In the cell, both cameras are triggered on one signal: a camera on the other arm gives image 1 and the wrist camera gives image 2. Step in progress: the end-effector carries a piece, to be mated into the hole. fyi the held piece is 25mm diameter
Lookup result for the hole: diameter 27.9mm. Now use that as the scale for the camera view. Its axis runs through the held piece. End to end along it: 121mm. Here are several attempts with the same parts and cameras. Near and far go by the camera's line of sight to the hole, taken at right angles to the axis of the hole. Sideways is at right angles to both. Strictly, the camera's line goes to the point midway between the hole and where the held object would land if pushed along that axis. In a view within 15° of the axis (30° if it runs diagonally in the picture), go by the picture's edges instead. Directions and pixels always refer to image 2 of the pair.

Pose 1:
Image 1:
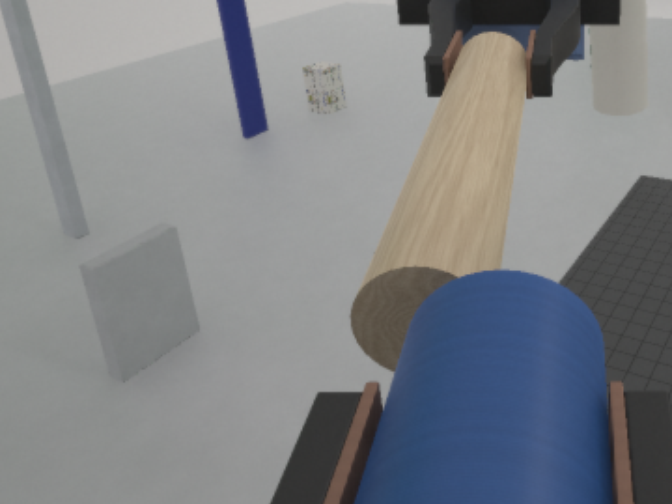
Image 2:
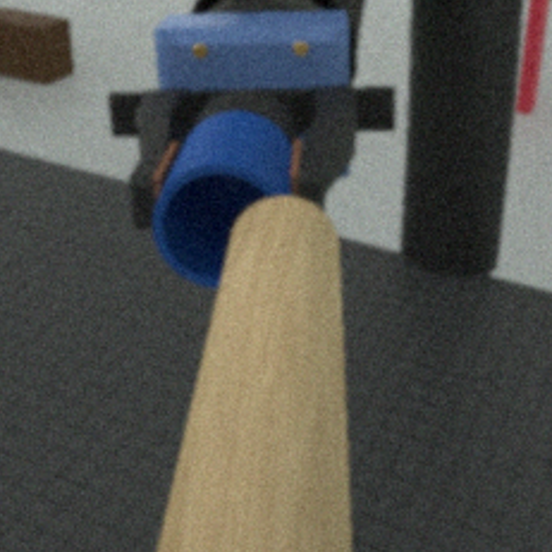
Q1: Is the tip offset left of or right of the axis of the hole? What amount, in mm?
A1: right, 16 mm
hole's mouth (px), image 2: (220, 227)
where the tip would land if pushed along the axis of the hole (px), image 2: (286, 232)

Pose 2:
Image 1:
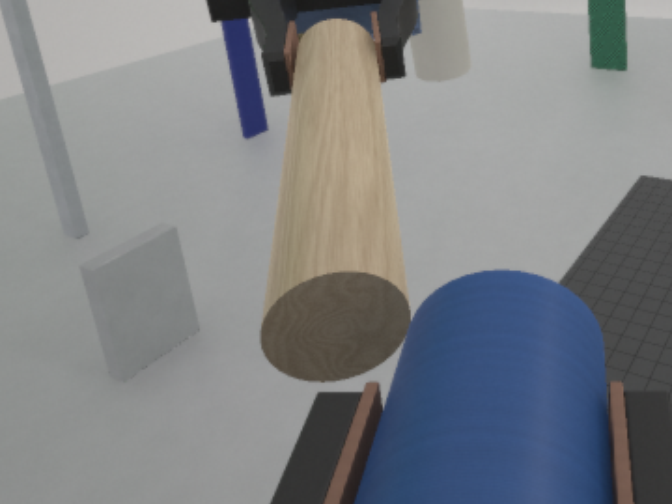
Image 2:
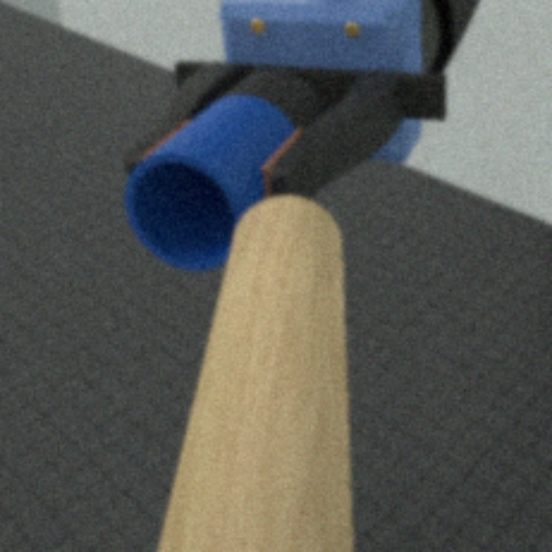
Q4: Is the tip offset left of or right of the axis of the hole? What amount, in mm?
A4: right, 24 mm
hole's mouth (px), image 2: (182, 213)
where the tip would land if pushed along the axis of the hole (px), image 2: (297, 232)
